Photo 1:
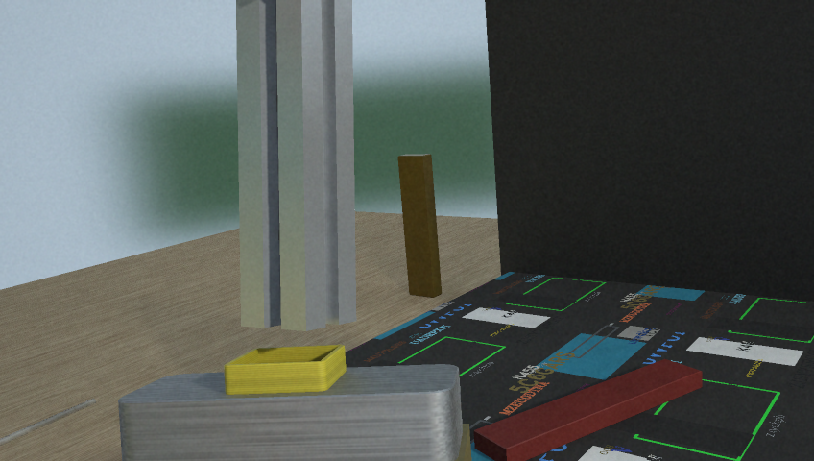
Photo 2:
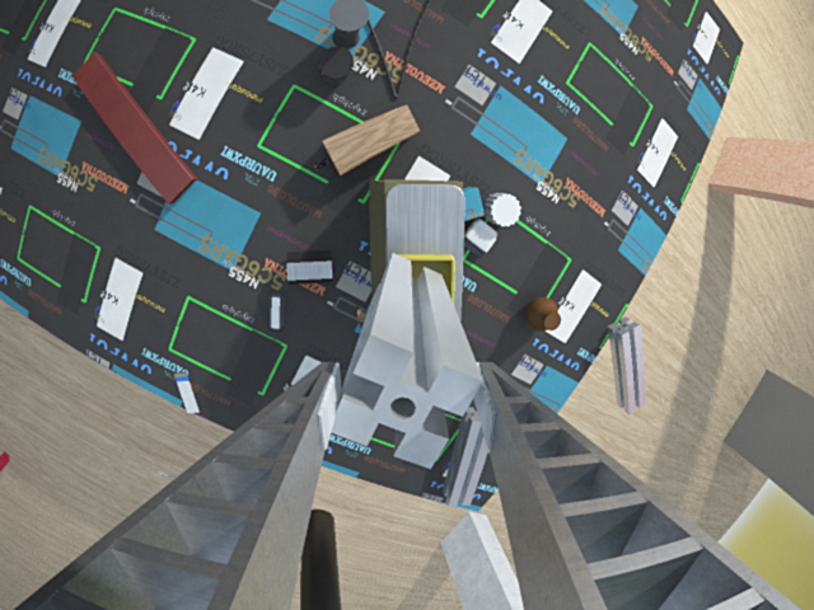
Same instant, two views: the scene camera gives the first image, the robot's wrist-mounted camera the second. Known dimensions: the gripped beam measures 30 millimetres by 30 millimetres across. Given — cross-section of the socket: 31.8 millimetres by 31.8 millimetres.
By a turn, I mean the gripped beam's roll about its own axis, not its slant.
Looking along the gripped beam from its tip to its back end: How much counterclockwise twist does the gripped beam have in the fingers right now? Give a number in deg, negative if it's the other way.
+24
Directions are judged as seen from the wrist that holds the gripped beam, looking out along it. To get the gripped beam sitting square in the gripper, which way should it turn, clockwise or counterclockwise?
Counterclockwise
